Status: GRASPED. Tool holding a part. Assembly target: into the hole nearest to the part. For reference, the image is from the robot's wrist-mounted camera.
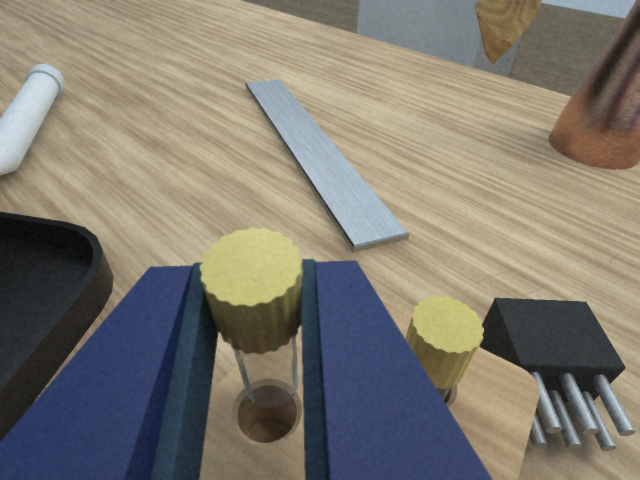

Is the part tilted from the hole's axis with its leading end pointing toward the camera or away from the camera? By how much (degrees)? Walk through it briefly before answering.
Leading end at (272, 383)
30 mm back along its center line: (256, 293)
If it were straight, that would be at (264, 276)
The difference has a component of 15.6 px toward the camera
At about 5.13 px/mm, that's 15.6 / 5.13 = 3.0 mm
Its top leans asin(3.0 / 30) = 6° that way, so its leading end points away from the camera
So: away, 6°

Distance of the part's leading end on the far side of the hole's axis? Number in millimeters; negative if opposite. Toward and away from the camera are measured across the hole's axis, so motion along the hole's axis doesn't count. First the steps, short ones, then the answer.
Leading end at (272, 383), hole at (267, 410)
Gap along the axis ≈ 7.1 mm
Pushed straight in, it lands at (273, 401)
Its miss has a component of 8.1 px away from the camera
Scale that way ≈ 4.66 px/mm
Offset = 8.1 / 4.66 = 1.7 mm
So: 1.7

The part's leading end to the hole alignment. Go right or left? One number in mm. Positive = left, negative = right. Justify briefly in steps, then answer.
Leading end at (272, 383), hole at (267, 410)
Gap along the axis ≈ 7.1 mm
Pushed straight in, it lands at (273, 401)
Its miss has a component of 7.2 px right
Scale that way ≈ 4.96 px/mm
Offset = 7.2 / 4.96 = 1.5 mm
So: 1.5

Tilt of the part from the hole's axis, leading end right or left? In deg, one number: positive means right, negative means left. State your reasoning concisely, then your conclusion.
Leading end at (272, 383)
30 mm back along its center line: (256, 293)
If it were straight, that would be at (264, 276)
The difference has a component of 9.0 px left
At about 7.07 px/mm, that's 9.0 / 7.07 = 1.3 mm
Its top leans asin(1.3 / 30) = 2° that way, so its leading end points right
So: 2

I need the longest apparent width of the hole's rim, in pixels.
61 px

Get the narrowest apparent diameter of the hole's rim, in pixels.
56 px

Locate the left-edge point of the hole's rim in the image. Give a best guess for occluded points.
(236, 414)

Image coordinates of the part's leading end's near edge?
(274, 406)

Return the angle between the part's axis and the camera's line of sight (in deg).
24°
